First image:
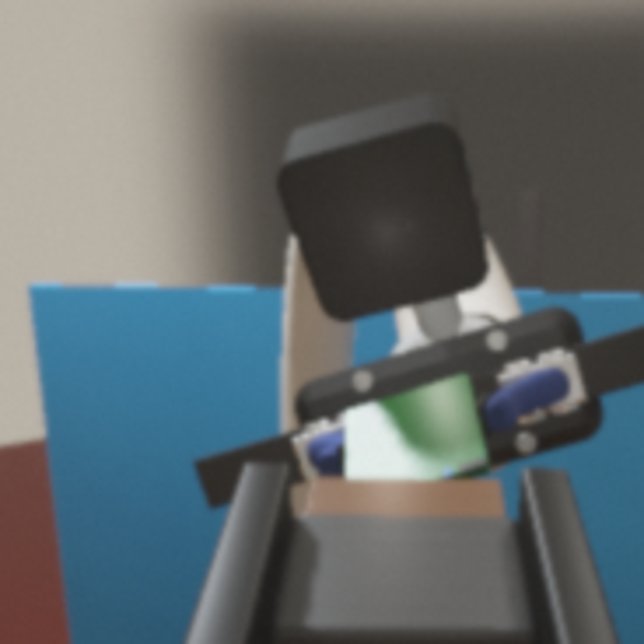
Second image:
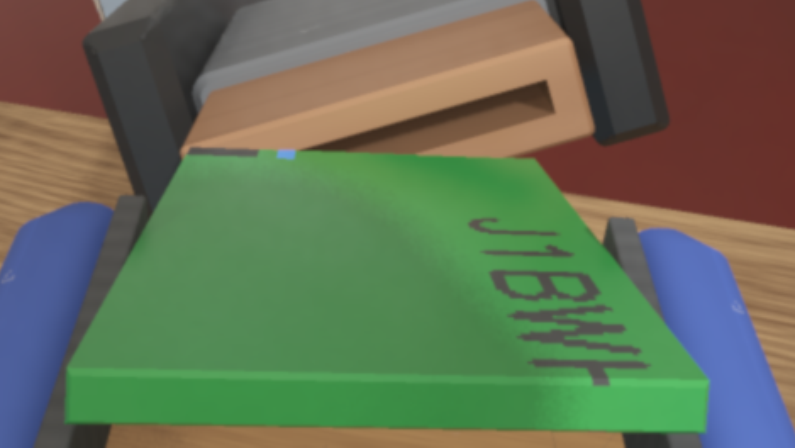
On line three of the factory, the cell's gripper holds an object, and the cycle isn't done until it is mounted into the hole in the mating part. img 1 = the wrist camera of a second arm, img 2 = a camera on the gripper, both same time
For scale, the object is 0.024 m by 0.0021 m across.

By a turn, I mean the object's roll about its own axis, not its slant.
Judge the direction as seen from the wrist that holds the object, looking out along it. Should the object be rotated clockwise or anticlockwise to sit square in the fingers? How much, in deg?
0°
